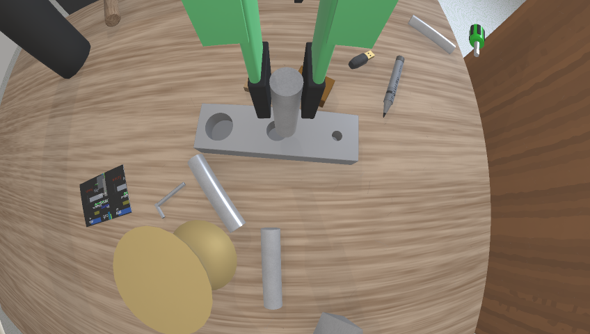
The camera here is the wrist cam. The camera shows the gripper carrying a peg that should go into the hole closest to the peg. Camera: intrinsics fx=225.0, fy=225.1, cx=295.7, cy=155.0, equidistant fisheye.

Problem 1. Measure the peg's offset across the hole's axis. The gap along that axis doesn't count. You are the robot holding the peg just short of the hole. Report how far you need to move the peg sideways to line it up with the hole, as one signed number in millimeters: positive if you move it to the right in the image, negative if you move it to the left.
-7 mm
